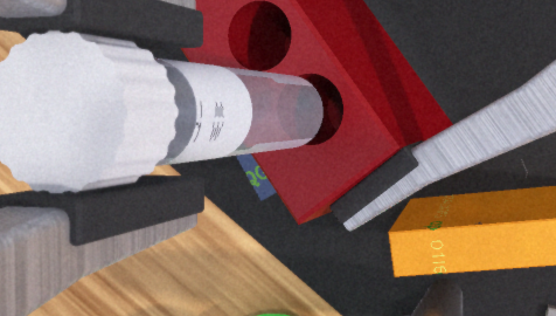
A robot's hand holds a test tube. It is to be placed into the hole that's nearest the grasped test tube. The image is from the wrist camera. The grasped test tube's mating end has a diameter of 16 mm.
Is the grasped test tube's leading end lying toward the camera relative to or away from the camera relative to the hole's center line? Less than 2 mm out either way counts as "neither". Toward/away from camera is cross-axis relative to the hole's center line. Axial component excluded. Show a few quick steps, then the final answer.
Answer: Tip at [291, 111], hole at [310, 109]
Gap along the axis ≈ 10.4 mm
Pushed straight in, it lands at [311, 111]
Its miss has a component of 1.0 px toward the camera
Scale that way ≈ 3.89 px/mm
Offset = 1.0 / 3.89 = 0.3 mm
Answer: neither
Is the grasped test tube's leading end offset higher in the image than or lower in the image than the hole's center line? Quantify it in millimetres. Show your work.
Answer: Tip at [291, 111], hole at [310, 109]
Gap along the axis ≈ 10.4 mm
Pushed straight in, it lands at [311, 111]
Its miss has a component of 1.8 px down in the image
Scale that way ≈ 4.23 px/mm
Offset = 1.8 / 4.23 = 0.4 mm
Answer: lower, 0.4 mm
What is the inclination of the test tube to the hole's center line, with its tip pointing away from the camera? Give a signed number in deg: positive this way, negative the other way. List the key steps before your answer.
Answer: If it were straight, the test tube would be seen about 27° from end-on
It's seen about 24° from end-on
Its back end leans 27 - 24 = 3° toward the camera, so its tip points away from the camera
Answer: 3
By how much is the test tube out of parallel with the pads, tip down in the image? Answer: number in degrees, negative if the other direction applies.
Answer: 0
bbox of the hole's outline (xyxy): [277, 73, 343, 145]
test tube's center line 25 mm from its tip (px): [233, 111]
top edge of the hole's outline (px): [308, 73]
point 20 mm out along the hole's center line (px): [268, 110]
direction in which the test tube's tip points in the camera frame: [0.22, -0.02, 0.98]
